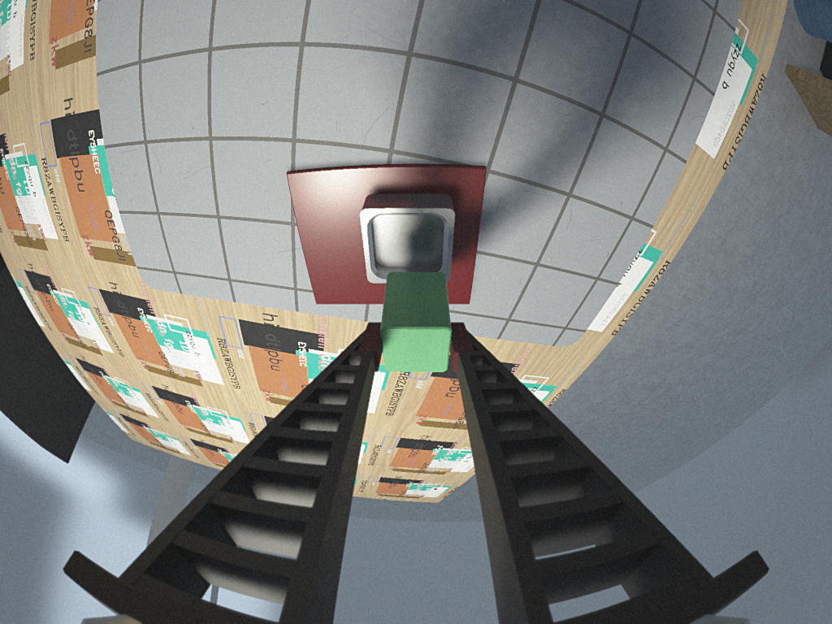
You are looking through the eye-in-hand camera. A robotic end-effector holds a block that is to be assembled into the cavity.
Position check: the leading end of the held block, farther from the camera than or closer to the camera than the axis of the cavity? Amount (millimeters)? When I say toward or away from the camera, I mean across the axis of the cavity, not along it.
farther, 15.5 mm

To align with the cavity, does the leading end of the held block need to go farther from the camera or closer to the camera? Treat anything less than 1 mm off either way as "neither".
closer

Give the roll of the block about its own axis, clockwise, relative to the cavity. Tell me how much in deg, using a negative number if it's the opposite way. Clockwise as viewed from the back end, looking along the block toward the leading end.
0.0

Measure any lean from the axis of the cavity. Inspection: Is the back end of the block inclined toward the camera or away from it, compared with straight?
The back end is inclined 1.9° toward the camera.

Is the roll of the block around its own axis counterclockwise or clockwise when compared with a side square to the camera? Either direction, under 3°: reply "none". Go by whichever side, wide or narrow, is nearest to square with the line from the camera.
none

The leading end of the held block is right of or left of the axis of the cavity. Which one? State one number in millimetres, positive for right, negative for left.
4.4

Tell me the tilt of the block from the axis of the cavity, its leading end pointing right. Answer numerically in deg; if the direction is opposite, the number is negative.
0.4
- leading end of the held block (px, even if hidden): [416, 294]
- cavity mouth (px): [408, 248]
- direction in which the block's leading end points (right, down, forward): [0.01, -0.67, 0.75]
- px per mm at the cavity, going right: 2.0
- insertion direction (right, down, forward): [0.00, -0.69, 0.72]
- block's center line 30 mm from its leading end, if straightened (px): [416, 341]
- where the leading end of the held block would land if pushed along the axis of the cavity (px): [416, 273]
